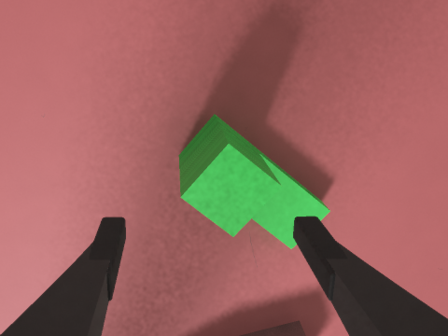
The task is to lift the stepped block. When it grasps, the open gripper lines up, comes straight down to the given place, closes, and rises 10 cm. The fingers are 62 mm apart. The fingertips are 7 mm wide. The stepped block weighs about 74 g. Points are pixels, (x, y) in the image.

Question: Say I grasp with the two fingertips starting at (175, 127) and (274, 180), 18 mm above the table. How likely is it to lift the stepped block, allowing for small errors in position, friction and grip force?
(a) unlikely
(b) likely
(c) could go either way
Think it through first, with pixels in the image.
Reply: Way in: clear.
The fingers overlap it by 41 mm from their tips.
Width at the pads: 32 mm
Once gripped, the pads press on it about 10° from head-on.
Weight: about 74 g
Center of mass: (238, 177), 13 mm horizontally from the middle of where it's gripped
The pads can hold that.
Answer: b
